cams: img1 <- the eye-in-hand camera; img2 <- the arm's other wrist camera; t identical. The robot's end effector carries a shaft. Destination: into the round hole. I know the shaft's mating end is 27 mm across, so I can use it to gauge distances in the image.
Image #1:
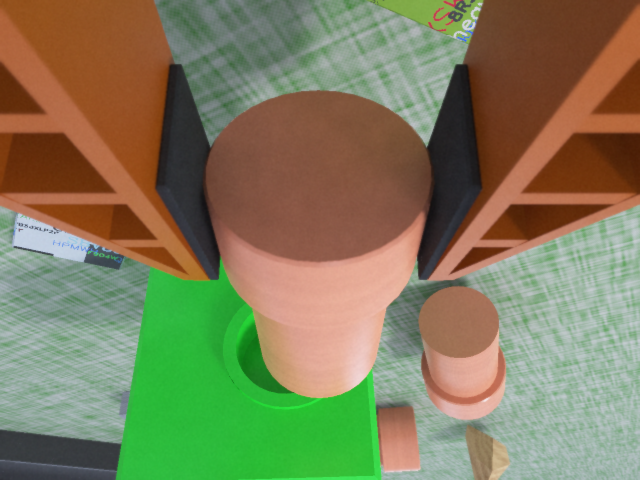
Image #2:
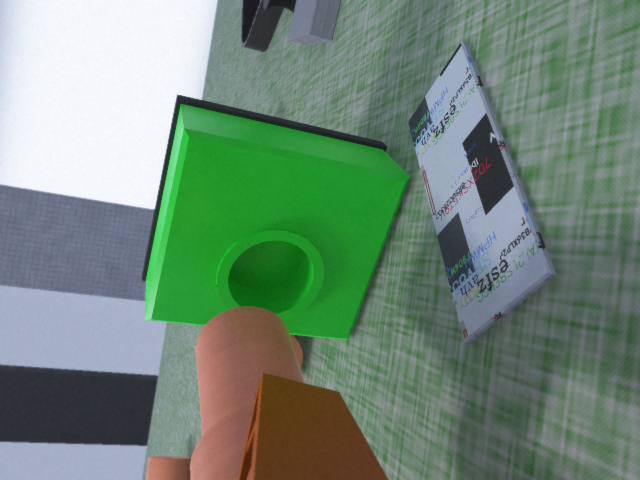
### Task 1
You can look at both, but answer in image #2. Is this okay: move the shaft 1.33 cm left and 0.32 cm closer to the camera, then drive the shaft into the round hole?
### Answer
Not yet. That move goes the wrong way. Move the shaft 1.33 cm right and 0.32 cm closer to the camera. Then guide it straight in.
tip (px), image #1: [319, 340]
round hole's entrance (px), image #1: [286, 343]
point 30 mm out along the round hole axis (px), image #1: [281, 290]
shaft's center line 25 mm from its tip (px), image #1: [319, 286]
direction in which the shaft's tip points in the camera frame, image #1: [0.00, 0.57, 0.82]
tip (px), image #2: [243, 345]
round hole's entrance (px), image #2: [271, 278]
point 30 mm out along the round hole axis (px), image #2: [289, 334]
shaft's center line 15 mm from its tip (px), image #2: [250, 380]
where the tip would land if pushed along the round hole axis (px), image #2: [233, 297]
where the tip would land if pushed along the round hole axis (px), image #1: [319, 379]
